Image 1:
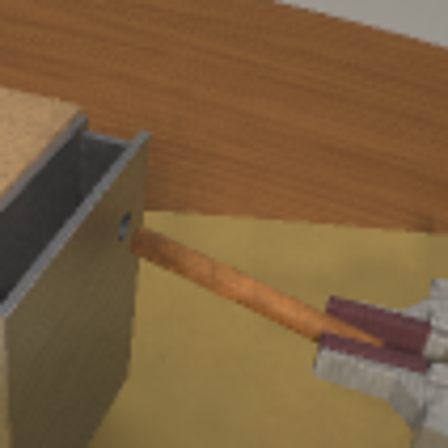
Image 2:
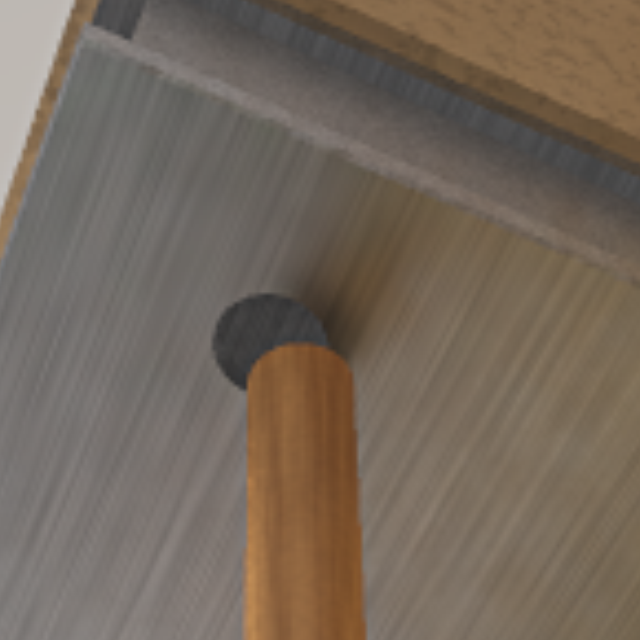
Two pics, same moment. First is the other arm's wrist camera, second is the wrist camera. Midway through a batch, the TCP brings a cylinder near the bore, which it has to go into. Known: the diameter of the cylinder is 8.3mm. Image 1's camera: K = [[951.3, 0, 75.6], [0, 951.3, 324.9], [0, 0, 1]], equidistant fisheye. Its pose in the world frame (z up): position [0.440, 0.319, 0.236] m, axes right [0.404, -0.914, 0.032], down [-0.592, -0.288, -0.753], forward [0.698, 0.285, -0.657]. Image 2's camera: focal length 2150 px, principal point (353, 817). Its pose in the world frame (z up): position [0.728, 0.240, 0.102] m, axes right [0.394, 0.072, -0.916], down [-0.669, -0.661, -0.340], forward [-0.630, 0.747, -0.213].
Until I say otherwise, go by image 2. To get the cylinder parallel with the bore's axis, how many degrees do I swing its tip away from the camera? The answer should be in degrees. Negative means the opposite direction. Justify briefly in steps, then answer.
If it were straight, the cylinder would be seen about 30° from end-on
It's seen about 37° from end-on
Its rear end leans 37 - 30 = 7° away from the camera, so its tip points towards the camera
Answer: 7
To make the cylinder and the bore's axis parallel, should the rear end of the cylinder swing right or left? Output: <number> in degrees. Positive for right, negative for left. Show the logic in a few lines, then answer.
Tip at (300, 383)
20 mm back along its center line: (304, 555)
If it were straight, that would be at (275, 527)
The difference has a component of 34.3 px right
At about 14.15 px/mm, that's 34.3 / 14.15 = 2.4 mm
Its rear end leans asin(2.4 / 20) = 7° that way, so its tip points left
Answer: -7
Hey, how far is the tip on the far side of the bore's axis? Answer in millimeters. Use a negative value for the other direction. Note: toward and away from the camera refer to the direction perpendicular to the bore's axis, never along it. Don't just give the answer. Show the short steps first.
Image 2: tip at (300, 383), bore at (270, 346)
Image 1: tip at (135, 238), bore at (124, 226)
Let g be the gap along the axis, d the offset away from image 2's camera, and s the offset to the right in image 2
s ≈ 2.9 mm
In image 2 it looks 2.2 mm out along the axis: 0.5 g + 0.87 d - 0.01 s = 2.2
In image 1 it looks 3.9 mm out along the axis: 0.96 g - 0.18 d + 0.2 s = 3.9
Solving: g = 3.6 mm, d = 0.5 mm
Answer: 0.5
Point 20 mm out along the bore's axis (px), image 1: (192, 245)
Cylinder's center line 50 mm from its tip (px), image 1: (298, 316)
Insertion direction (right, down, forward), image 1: [-0.91, -0.29, 0.29]
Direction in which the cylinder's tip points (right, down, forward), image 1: [-0.87, -0.44, 0.24]
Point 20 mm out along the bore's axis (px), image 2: (241, 485)
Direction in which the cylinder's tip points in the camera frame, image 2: [-0.03, -0.75, 0.66]
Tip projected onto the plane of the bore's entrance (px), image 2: (304, 360)
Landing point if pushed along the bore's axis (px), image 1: (123, 235)
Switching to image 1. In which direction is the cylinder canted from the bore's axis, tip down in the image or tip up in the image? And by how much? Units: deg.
Up, 9 deg
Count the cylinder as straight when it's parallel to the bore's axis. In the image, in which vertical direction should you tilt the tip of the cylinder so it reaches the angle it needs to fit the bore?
Down
